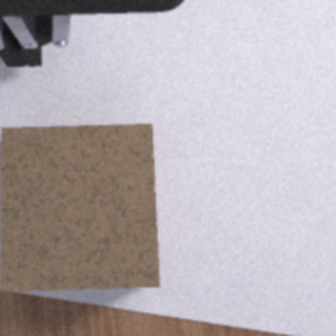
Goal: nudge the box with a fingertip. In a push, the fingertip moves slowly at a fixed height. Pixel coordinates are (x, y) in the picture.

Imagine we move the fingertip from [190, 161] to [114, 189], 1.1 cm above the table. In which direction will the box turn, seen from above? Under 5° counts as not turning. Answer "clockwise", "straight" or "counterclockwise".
straight
